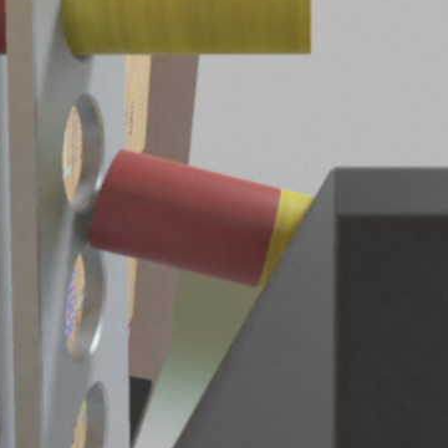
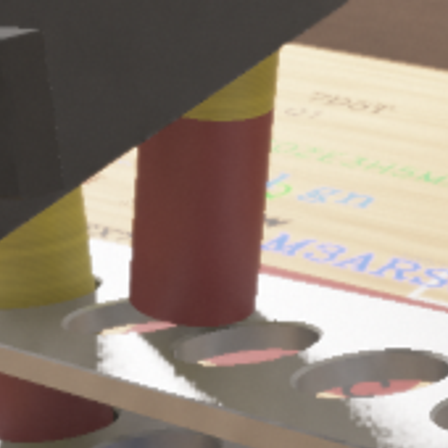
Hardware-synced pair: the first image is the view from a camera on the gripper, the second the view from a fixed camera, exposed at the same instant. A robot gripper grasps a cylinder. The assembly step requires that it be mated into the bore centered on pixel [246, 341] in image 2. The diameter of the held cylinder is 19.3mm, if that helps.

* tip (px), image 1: [108, 197]
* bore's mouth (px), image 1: [88, 301]
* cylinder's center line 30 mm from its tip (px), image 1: [259, 235]
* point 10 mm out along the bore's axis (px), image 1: [141, 301]
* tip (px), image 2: [192, 298]
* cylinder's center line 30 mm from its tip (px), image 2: [207, 109]
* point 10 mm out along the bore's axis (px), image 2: [238, 273]
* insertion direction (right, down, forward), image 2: [0.10, 0.95, 0.29]
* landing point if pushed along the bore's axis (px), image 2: [194, 315]
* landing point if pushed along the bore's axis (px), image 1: [94, 197]

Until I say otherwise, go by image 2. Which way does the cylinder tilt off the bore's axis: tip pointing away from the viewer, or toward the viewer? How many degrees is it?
away, 11°

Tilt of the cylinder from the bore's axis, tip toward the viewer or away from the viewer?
away

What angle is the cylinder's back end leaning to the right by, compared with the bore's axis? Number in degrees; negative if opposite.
+10

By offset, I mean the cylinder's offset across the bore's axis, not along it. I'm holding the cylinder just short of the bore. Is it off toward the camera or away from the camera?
It's off away from the camera.

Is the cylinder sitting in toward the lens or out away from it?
out
